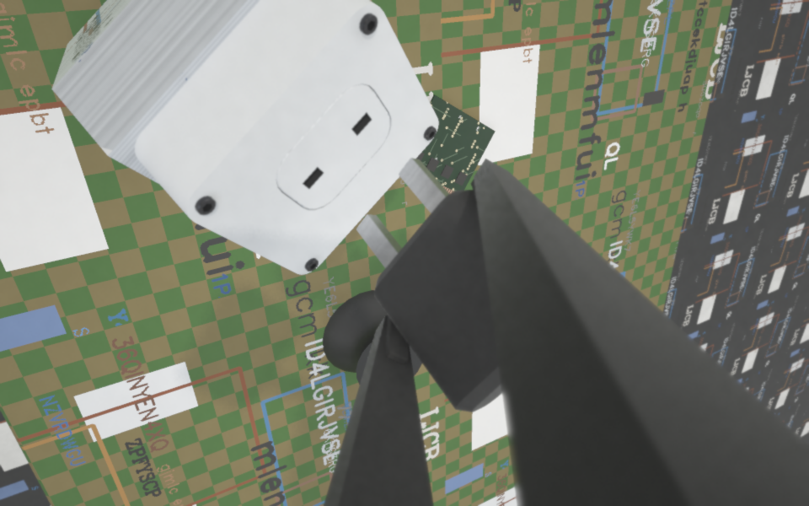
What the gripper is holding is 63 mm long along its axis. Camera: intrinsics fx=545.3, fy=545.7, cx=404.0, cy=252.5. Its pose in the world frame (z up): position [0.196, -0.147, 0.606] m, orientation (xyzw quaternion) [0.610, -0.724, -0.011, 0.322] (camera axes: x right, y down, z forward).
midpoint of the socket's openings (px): (337, 151)
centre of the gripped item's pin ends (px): (386, 194)
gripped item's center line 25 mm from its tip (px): (435, 255)
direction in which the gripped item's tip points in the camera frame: [-0.56, -0.72, 0.41]
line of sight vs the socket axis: 53°
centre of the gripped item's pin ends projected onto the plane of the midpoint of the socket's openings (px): (343, 157)
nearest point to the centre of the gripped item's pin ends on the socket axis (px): (381, 188)
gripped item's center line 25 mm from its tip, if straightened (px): (445, 245)
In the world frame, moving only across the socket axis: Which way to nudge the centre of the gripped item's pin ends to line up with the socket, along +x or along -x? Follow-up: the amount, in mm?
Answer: 3 mm +x
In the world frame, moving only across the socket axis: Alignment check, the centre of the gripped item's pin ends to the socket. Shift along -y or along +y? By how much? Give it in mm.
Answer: 2 mm +y
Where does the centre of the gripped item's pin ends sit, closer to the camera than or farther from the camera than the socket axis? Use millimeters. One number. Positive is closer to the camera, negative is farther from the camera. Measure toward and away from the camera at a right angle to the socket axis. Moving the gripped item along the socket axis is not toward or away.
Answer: -4
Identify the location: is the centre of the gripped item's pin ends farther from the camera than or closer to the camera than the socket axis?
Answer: farther
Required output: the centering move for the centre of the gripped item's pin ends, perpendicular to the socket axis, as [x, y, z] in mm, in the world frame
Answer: [3.0, 2.2, 2.0]
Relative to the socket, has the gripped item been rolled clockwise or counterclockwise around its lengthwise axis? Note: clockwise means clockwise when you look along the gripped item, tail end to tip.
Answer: counterclockwise
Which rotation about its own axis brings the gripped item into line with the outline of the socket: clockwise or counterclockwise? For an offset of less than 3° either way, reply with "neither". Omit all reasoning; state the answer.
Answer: clockwise
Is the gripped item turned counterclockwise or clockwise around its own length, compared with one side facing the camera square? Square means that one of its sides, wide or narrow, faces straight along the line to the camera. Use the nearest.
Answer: counterclockwise
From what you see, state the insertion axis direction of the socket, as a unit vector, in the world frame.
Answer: [0.36, 0.29, -0.89]
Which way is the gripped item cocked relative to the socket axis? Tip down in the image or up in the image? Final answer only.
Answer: up
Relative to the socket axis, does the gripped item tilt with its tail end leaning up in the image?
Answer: no
